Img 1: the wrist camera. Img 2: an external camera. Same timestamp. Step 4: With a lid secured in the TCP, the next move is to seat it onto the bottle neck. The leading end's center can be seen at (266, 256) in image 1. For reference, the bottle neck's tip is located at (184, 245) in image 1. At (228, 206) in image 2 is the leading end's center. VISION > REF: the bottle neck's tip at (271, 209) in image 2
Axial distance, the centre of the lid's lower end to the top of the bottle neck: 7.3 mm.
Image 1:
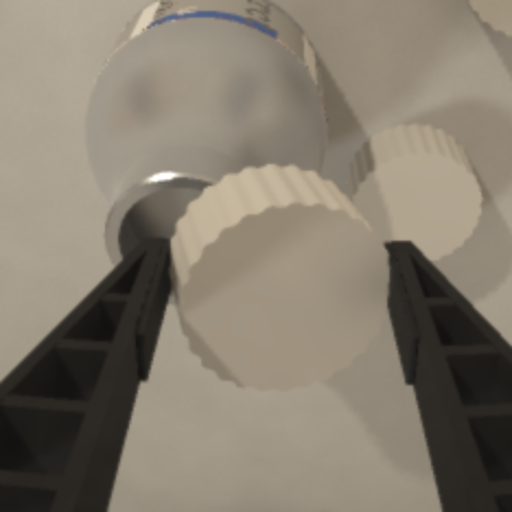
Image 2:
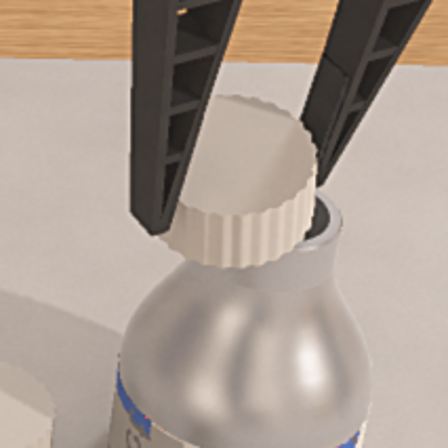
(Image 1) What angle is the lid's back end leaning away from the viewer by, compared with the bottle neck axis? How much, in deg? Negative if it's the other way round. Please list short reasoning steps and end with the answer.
Leading end at (266, 256)
10 mm back along its center line: (280, 284)
If it were straight, that would be at (265, 291)
The difference has a component of 7.5 px toward the viewer
At about 4.73 px/mm, that's 7.5 / 4.73 = 1.6 mm
Its back end leans asin(1.6 / 10) = 9° that way, so its leading end points away from the viewer
Answer: -9
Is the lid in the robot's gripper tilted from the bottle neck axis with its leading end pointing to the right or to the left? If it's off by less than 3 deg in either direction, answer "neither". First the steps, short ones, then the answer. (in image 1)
Leading end at (266, 256)
10 mm back along its center line: (280, 284)
If it were straight, that would be at (265, 291)
The difference has a component of 13.4 px to the right
At about 6.03 px/mm, that's 13.4 / 6.03 = 2.2 mm
Its back end leans asin(2.2 / 10) = 13° that way, so its leading end points to the left
Answer: left
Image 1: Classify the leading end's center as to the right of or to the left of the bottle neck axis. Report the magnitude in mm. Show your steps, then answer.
Leading end at (266, 256), bottle neck at (184, 245)
Gap along the axis ≈ 7.3 mm
Pushed straight on, it lands at (267, 233)
Its miss has a component of 81.0 px to the right
Scale that way ≈ 5.42 px/mm
Offset = 81.0 / 5.42 = 14.9 mm
Answer: right, 14.9 mm
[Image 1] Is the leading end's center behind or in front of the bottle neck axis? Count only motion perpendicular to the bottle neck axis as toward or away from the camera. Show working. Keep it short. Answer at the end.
Image 1: leading end at (266, 256), bottle neck at (184, 245)
Image 2: leading end at (228, 206), bottle neck at (271, 209)
Let g be the gap along the axis, d the offset away from image 1's camera, and s the offset to the right in image 1
s ≈ 15.0 mm
In image 1 it looks -0.6 mm out along the axis: 0.58 g + 0.81 d - 0.07 s = -0.6
In image 2 it looks -0.8 mm out along the axis: 0.84 g + 0.43 d - 0.33 s = -0.8
Solving: g = 7.4 mm, d = -4.7 mm
Answer: in front
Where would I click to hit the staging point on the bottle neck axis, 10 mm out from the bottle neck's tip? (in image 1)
(179, 277)
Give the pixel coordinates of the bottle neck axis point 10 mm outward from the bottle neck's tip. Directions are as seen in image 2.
(278, 171)
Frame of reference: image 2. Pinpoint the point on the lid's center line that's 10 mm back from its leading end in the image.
(229, 174)
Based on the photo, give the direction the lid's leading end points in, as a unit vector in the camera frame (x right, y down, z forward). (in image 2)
[0.13, 0.73, 0.67]
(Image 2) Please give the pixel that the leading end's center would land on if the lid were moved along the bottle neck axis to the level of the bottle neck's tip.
(224, 234)
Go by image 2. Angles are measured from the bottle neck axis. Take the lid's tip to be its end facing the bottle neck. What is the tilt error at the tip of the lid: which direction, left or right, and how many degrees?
Right, 5°
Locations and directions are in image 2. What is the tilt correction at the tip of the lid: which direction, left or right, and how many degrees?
Left, 5°
